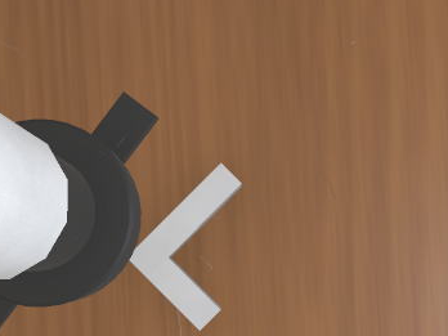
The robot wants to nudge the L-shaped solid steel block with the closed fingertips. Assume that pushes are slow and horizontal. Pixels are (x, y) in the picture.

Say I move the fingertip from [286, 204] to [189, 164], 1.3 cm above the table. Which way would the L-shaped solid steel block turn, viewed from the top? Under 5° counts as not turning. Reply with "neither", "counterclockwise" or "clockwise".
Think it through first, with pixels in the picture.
In the picture, it goes mostly left.
The center of mass is at [185, 247].
The push's line passes above the center of mass.
Pushing left, above the center of mass, turns it counterclockwise.
Answer: counterclockwise
